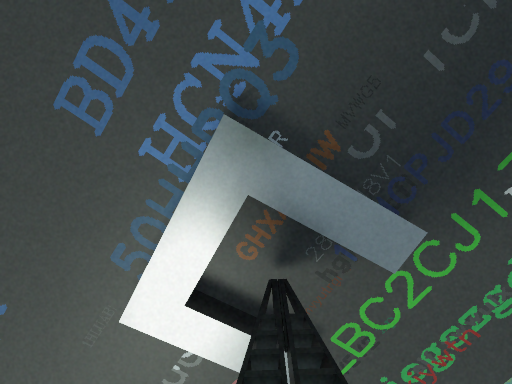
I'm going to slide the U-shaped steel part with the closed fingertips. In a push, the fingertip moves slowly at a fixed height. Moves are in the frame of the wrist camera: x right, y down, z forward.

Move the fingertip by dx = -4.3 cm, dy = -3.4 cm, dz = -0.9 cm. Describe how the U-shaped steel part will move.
It slides along with almost no turn.

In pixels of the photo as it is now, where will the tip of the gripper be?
[186, 216]

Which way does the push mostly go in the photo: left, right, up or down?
left

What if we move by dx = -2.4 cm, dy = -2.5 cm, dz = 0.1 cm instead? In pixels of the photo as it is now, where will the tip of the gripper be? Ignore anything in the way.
[228, 232]
